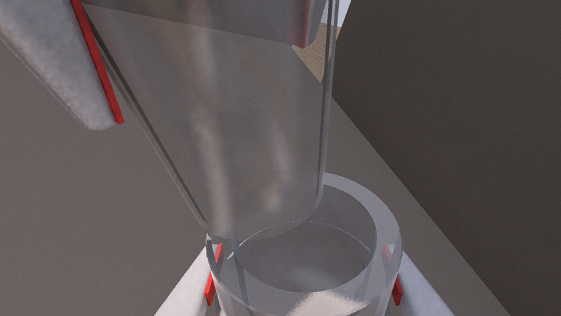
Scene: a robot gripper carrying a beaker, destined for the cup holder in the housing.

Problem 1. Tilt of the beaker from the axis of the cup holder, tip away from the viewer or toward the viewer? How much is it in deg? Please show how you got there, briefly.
If it were straight, the beaker would be seen about 50° from end-on
It's seen about 50° from end-on
Its tail end leans 50 - 50 = 0°
Answer: 0°
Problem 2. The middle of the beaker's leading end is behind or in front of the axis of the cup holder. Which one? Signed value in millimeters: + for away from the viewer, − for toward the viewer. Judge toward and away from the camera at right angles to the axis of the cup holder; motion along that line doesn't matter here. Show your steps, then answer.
Tip at (258, 189), cup holder at (303, 227)
Gap along the axis ≈ 6.7 mm
Pushed straight in, it lands at (260, 209)
Its miss has a component of 20.5 px away from the viewer
Scale that way ≈ 2.9 px/mm
Offset = 20.5 / 2.9 = 7.1 mm
Answer: 7.1
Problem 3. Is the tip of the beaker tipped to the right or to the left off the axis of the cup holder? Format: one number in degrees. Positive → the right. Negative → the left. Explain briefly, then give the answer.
Tip at (258, 189)
30 mm back along its center line: (230, 68)
If it were straight, that would be at (246, 66)
The difference has a component of 15.2 px to the left
At about 5.44 px/mm, that's 15.2 / 5.44 = 2.8 mm
Its tail end leans asin(2.8 / 30) = 5° that way, so its tip points to the right
Answer: 5
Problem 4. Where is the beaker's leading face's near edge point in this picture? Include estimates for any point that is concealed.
(256, 240)
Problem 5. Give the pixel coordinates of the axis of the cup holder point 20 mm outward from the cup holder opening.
(305, 159)
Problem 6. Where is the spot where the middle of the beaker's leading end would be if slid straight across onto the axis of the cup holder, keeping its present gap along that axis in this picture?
(304, 207)
